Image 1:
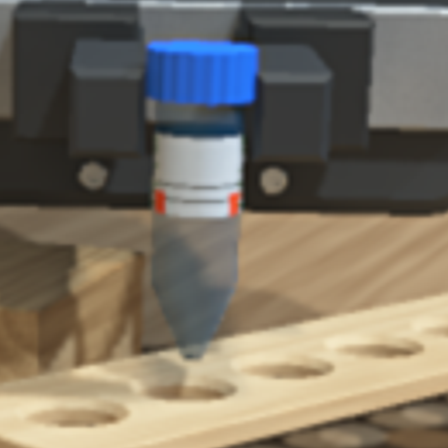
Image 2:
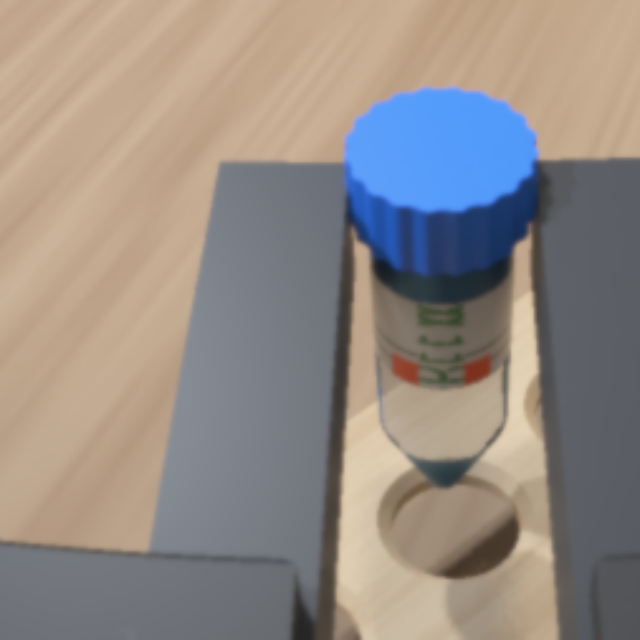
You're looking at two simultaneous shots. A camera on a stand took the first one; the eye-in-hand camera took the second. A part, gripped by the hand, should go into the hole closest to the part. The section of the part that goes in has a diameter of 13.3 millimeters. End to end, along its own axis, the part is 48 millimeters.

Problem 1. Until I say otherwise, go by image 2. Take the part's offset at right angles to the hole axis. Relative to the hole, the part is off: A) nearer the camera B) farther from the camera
B

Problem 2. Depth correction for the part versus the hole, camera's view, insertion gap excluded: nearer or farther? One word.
nearer

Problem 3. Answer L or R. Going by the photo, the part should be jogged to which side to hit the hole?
R

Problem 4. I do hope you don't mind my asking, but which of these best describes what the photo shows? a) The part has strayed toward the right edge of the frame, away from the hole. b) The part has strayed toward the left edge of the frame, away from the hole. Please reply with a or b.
b
